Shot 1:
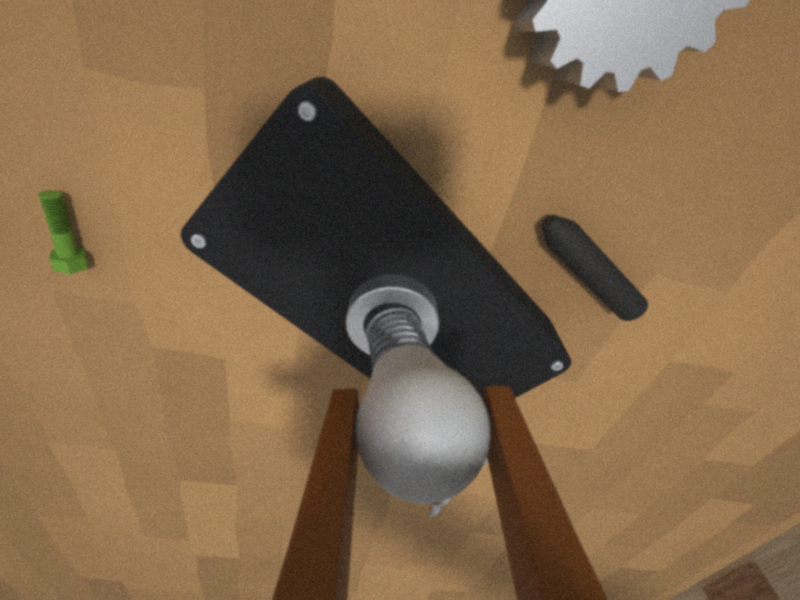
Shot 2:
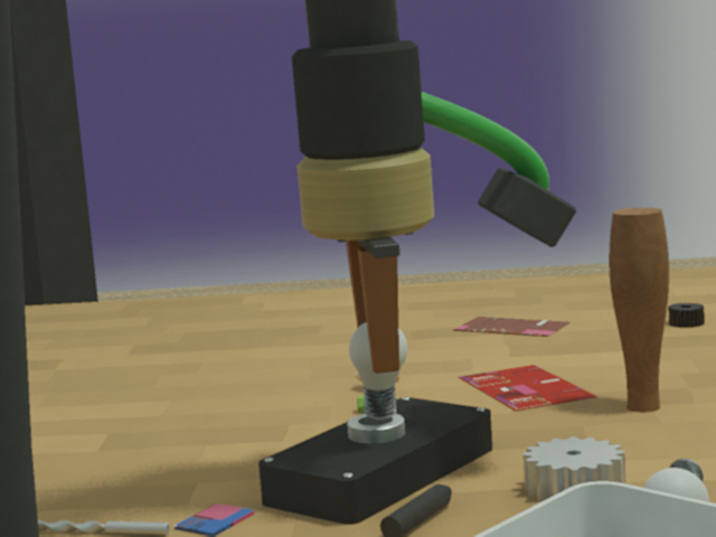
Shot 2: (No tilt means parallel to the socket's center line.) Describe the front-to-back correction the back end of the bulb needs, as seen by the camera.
Leaning away from the camera

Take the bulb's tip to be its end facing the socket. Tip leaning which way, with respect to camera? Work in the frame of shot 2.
Away from the camera.

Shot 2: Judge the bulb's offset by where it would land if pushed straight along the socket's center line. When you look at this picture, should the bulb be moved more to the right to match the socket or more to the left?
left

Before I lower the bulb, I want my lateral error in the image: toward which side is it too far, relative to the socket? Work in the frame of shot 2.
The right.

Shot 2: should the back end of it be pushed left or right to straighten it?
left

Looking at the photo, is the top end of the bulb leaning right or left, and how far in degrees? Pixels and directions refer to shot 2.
Right, 2.0°
